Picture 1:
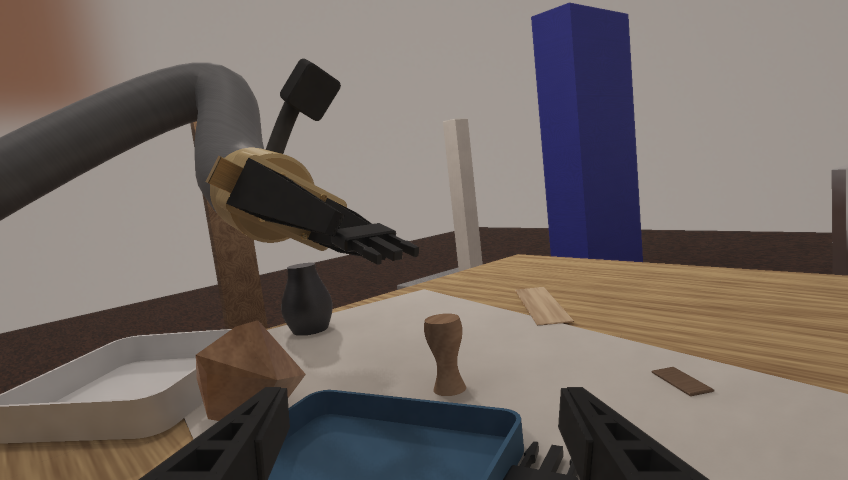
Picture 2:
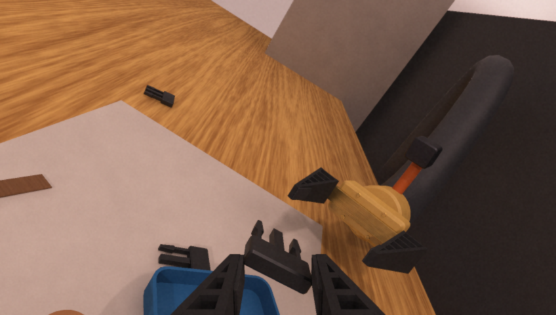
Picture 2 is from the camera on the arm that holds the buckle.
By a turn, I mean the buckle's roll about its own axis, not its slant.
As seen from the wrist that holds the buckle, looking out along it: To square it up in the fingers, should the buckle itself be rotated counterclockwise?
Yes
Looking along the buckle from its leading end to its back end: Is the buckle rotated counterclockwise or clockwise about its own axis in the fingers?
Counterclockwise
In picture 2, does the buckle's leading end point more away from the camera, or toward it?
Away
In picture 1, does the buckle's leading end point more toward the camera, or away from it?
Toward
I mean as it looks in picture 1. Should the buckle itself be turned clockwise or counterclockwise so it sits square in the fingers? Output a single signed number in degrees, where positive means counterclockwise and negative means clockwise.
-30
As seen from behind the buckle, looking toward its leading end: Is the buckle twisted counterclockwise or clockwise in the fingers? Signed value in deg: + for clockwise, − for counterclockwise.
30
